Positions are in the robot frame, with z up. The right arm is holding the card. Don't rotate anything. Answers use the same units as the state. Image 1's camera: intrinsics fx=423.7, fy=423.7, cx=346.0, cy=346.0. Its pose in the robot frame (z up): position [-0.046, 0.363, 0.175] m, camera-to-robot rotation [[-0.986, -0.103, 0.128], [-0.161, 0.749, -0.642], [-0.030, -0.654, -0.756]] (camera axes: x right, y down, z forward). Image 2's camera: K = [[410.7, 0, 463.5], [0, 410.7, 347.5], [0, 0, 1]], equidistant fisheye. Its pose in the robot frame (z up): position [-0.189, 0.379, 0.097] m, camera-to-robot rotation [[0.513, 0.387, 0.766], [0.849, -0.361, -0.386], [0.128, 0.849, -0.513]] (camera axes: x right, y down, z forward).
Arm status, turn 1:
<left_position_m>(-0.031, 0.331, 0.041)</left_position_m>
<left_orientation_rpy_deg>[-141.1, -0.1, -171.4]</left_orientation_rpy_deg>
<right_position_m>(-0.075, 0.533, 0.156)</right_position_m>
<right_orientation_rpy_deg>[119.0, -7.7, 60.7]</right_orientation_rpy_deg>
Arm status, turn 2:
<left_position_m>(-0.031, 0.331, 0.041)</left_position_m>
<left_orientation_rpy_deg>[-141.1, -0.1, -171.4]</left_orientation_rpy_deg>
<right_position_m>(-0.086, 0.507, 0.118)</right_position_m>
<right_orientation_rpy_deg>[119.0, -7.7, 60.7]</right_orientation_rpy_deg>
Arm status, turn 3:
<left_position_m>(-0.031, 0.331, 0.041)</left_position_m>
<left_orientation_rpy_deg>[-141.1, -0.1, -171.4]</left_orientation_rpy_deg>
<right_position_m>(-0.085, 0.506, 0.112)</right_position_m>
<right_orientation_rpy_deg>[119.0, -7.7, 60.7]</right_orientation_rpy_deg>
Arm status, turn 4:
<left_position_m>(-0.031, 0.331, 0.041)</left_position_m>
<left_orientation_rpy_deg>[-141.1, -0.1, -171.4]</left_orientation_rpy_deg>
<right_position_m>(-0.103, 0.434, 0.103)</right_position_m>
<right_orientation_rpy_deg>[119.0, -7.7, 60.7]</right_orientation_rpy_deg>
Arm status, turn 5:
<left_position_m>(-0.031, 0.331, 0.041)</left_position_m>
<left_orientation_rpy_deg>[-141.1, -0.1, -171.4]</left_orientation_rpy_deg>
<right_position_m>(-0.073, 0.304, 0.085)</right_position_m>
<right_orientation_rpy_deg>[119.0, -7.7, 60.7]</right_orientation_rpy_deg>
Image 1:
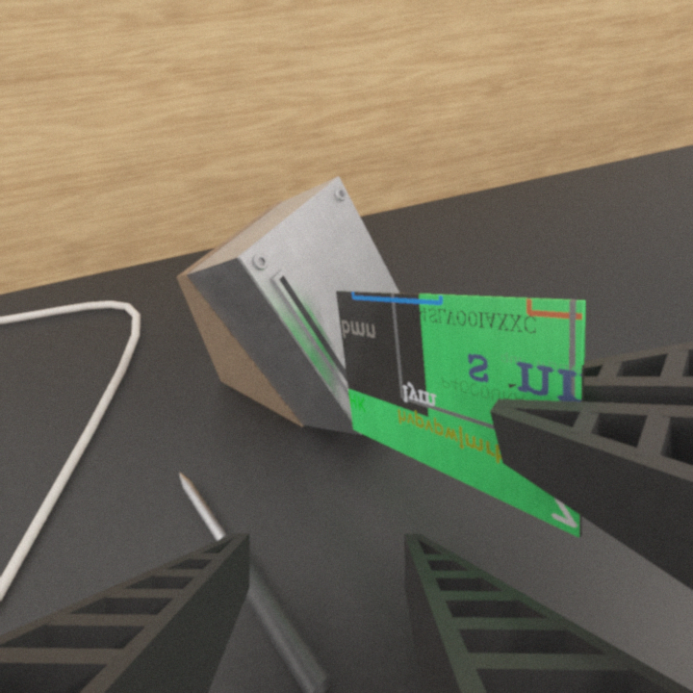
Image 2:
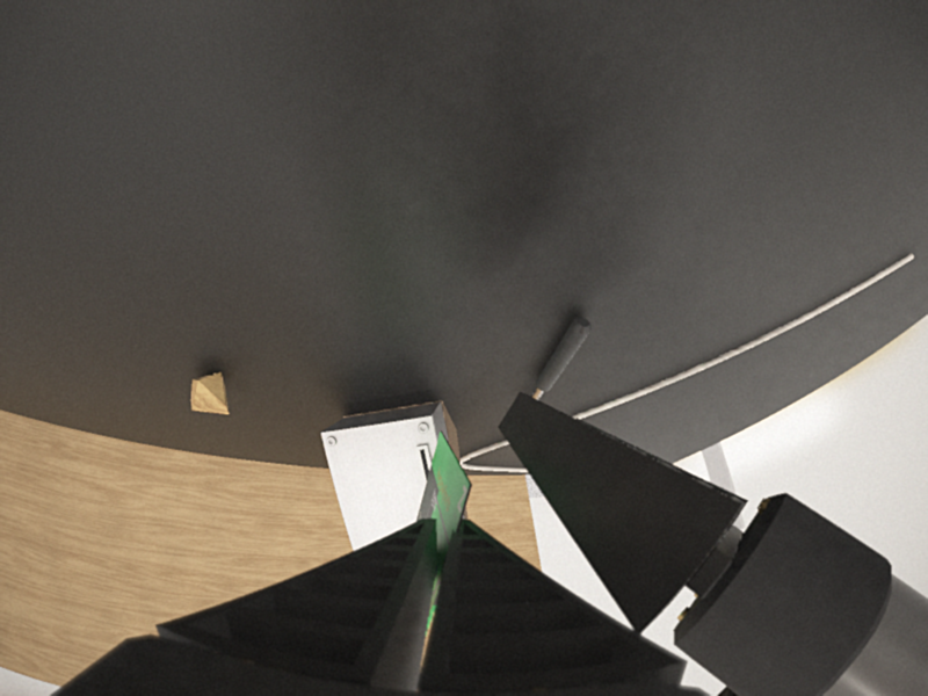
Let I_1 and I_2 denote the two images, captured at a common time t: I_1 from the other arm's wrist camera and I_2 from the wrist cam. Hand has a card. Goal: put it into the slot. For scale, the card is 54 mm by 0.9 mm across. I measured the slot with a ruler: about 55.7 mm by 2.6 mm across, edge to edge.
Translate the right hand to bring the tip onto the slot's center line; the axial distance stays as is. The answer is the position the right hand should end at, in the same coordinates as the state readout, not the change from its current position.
(-0.067, 0.302, 0.095)
